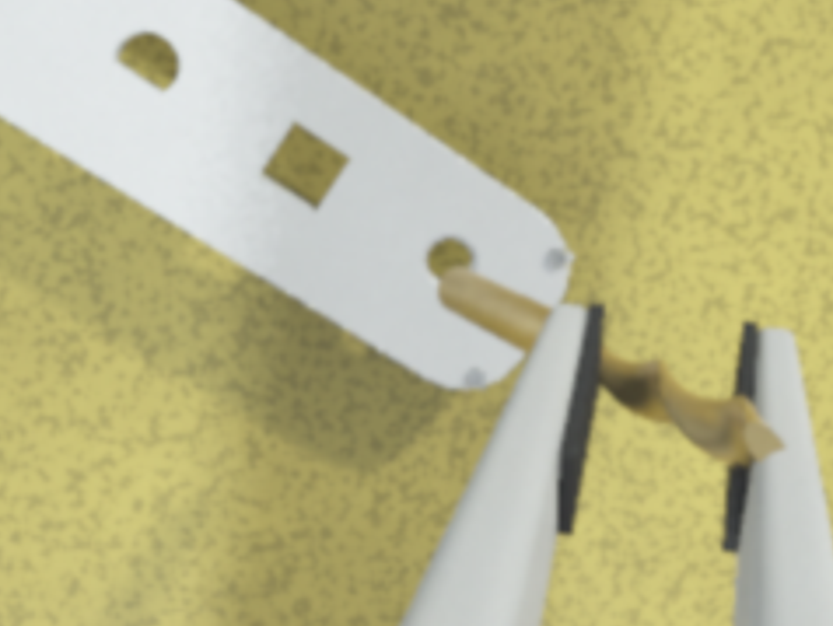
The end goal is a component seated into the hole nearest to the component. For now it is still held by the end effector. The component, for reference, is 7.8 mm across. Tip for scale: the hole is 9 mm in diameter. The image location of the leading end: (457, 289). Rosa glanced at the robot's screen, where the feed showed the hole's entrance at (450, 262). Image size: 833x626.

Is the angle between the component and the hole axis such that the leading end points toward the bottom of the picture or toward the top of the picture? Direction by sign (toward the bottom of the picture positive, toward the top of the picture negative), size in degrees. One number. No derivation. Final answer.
-3

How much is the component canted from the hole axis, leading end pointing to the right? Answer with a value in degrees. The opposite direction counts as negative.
-17

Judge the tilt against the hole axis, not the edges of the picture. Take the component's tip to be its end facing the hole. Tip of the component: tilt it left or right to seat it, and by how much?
Right by 17°

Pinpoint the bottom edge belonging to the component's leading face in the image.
(458, 307)

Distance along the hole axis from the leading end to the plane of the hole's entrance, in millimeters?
Can't tell exactly from nearly end-on: about 12 to 38 mm. A look from the side would help.

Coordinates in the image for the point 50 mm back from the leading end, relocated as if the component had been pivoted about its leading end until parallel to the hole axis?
(475, 343)

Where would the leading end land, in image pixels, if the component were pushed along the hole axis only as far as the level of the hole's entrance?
(449, 264)
